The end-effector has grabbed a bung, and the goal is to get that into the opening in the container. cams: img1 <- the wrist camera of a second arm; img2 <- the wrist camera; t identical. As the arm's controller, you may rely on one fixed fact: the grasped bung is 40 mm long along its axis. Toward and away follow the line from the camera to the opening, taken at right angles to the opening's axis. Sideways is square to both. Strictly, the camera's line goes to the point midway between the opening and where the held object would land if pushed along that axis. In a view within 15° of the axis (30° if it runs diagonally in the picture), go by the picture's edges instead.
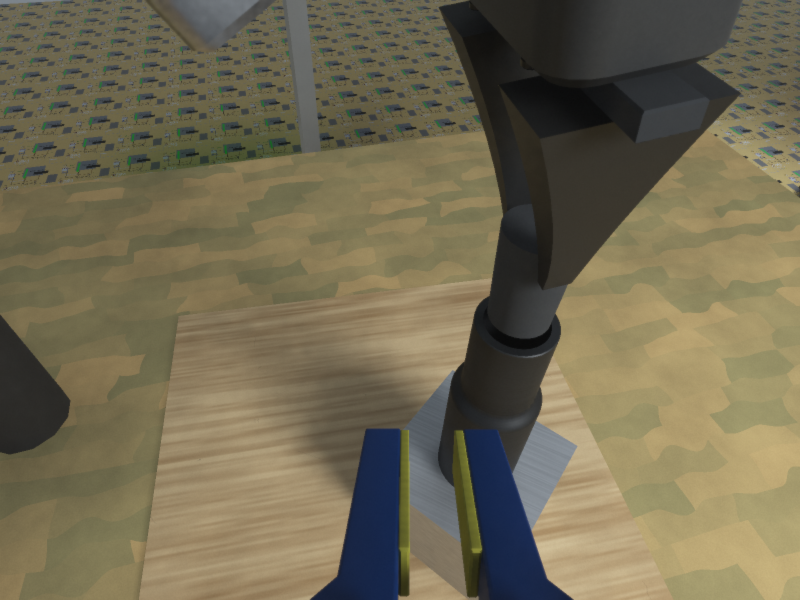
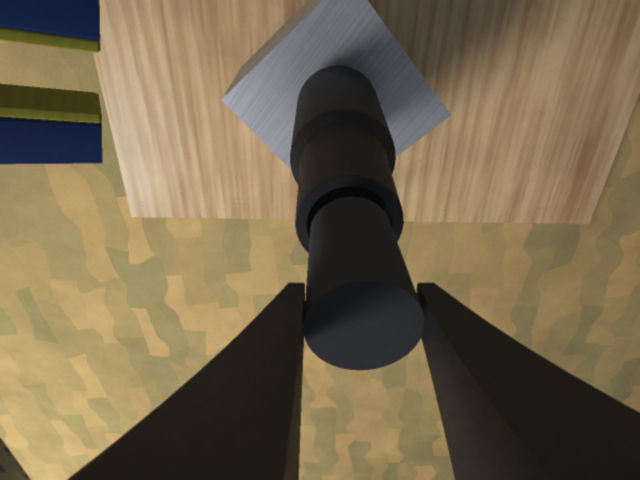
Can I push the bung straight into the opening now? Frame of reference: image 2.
Yes. It's lined up and straight, so guide it straight in.
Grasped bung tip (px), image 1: (519, 314)
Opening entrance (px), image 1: (517, 321)
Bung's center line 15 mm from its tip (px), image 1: (527, 285)
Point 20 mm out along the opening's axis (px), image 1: (528, 284)
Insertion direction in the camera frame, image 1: [-0.02, 0.68, 0.73]
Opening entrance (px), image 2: (349, 225)
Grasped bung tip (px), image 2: (350, 232)
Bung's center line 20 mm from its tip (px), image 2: (356, 273)
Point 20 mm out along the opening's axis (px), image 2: (353, 264)
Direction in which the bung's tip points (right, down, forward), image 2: [-0.02, -0.54, 0.84]
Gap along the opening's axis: 4.5 mm
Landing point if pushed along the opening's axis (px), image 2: (349, 224)
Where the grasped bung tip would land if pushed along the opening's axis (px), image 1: (516, 322)
